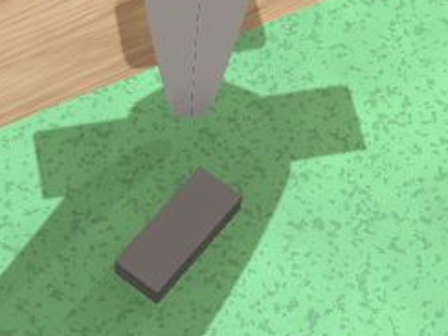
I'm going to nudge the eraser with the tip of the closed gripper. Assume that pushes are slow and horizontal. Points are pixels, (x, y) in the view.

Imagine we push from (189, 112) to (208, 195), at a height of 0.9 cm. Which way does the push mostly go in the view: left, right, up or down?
down

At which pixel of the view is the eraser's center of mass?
(178, 234)

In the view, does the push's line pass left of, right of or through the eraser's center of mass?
Right of it

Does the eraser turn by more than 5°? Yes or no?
Yes
